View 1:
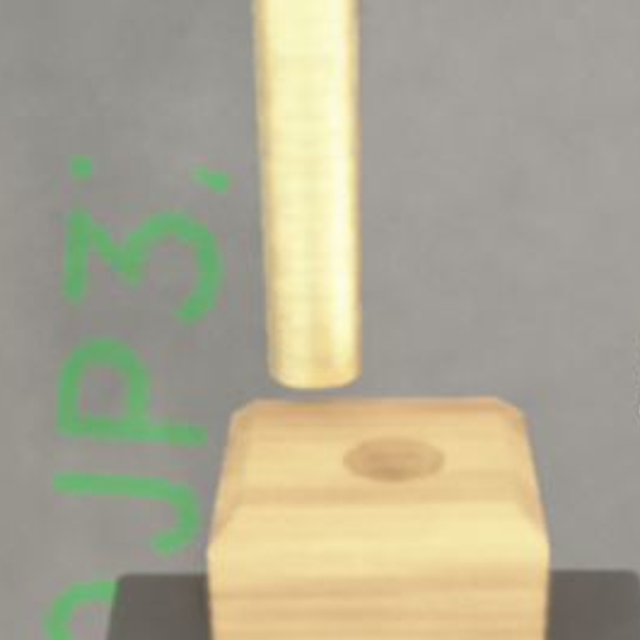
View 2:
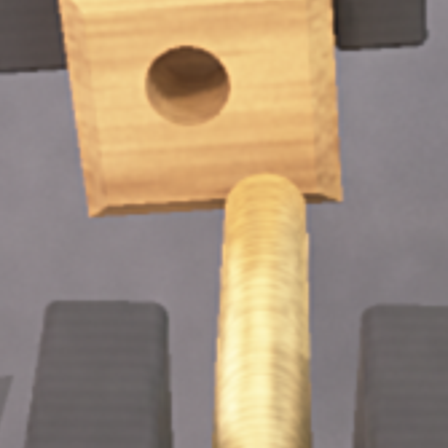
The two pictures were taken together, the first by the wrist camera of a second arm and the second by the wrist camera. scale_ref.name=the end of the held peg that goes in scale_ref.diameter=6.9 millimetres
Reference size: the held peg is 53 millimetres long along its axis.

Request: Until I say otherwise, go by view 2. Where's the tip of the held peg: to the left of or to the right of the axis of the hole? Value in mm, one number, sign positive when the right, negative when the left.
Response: 7.2

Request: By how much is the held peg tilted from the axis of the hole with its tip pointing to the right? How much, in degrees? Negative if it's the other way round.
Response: 0.0

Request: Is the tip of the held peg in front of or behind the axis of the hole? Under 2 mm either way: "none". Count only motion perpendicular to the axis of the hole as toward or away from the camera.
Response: behind

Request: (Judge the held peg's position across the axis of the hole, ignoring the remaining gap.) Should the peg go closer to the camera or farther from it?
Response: Closer
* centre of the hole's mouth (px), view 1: (394, 459)
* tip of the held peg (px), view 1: (315, 369)
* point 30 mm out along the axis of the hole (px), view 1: (393, 3)
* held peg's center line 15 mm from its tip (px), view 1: (309, 167)
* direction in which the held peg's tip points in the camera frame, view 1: [0.01, 0.84, 0.54]
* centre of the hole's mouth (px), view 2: (187, 86)
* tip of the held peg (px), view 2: (265, 210)
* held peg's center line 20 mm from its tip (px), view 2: (263, 329)
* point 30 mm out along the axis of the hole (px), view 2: (168, 257)
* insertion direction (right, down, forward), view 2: [0.02, -0.54, 0.84]
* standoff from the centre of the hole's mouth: 2.3 mm
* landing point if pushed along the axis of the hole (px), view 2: (265, 198)
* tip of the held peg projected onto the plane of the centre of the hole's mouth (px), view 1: (316, 398)
